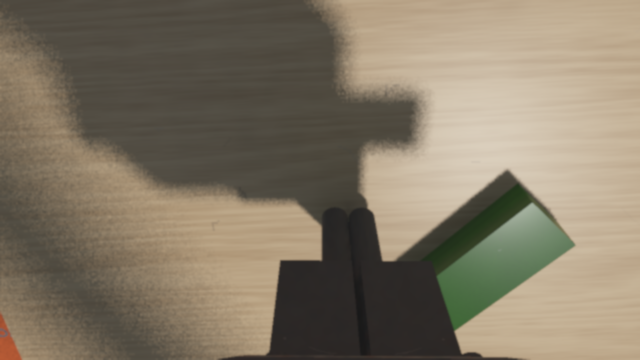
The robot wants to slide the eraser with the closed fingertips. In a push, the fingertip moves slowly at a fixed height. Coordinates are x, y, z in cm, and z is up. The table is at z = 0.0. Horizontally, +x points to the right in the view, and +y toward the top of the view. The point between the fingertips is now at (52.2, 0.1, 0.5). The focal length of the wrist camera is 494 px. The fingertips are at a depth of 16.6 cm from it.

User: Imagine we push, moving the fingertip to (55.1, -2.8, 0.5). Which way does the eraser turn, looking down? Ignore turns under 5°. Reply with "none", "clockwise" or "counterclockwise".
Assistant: counterclockwise
